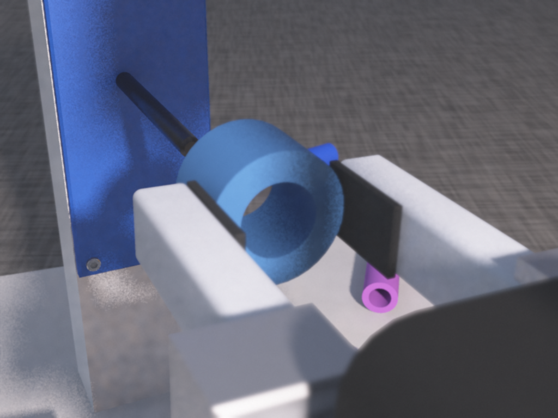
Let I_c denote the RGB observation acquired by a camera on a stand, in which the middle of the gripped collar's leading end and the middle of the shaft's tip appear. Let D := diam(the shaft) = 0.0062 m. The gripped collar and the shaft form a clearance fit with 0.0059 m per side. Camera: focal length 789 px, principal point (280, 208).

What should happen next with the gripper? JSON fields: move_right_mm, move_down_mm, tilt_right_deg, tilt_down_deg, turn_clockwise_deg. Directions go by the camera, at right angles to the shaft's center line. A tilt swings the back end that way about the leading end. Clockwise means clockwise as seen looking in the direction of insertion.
{"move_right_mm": 0.0, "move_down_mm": 3.6, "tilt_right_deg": -1, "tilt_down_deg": 0, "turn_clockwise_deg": 0}
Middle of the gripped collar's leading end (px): (239, 183)
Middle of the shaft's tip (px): (191, 148)
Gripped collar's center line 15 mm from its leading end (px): (265, 208)
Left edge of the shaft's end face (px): (184, 149)
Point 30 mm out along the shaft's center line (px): (232, 190)
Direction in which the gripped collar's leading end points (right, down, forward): [-0.44, -0.40, 0.81]
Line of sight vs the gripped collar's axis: 32.8°
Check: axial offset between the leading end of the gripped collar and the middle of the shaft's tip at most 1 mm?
No
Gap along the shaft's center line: 34.3 mm
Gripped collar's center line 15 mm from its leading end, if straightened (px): (265, 208)
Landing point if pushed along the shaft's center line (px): (190, 136)
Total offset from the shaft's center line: 3.6 mm
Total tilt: 0.8°
